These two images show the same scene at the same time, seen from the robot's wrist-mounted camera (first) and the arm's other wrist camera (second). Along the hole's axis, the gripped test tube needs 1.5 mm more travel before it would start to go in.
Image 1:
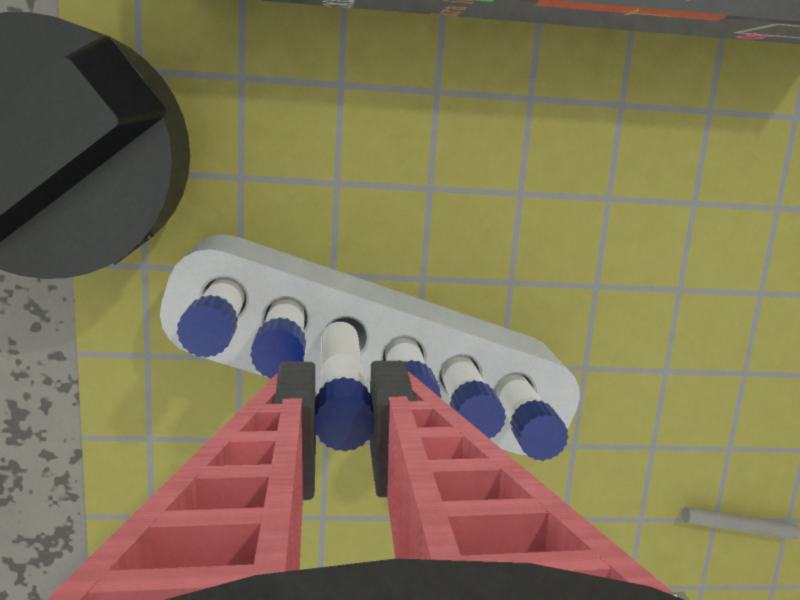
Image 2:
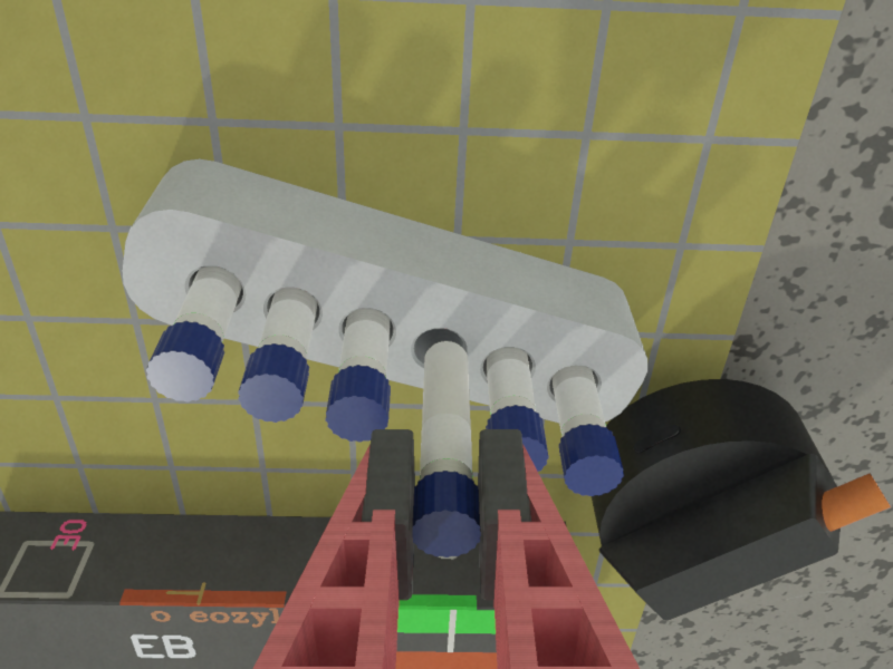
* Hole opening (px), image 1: (345, 338)
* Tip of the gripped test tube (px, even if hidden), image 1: (339, 337)
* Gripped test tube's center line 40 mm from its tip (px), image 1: (343, 407)
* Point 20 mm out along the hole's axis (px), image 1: (347, 366)
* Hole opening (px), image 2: (439, 350)
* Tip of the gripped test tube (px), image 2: (446, 357)
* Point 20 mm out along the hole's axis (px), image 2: (439, 415)
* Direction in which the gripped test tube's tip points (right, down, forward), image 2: [0.00, -0.58, 0.82]
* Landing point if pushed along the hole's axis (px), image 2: (446, 352)
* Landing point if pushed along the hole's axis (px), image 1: (339, 336)
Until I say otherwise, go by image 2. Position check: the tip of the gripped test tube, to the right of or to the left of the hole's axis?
Right
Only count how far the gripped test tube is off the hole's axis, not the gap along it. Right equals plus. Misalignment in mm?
1.5 mm
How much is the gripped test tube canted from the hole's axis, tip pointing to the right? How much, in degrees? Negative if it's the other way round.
0.6
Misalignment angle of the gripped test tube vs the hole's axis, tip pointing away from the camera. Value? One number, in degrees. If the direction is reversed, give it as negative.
1.7
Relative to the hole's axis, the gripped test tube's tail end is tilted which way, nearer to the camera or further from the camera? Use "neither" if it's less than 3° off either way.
neither
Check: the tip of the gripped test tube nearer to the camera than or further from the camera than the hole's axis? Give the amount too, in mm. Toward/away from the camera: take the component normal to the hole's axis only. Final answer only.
Further, 0.7 mm
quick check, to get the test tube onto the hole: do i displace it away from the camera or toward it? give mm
toward the camera, 0.7 mm
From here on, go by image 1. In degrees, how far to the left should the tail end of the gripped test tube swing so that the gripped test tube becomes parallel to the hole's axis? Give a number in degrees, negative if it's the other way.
0.5
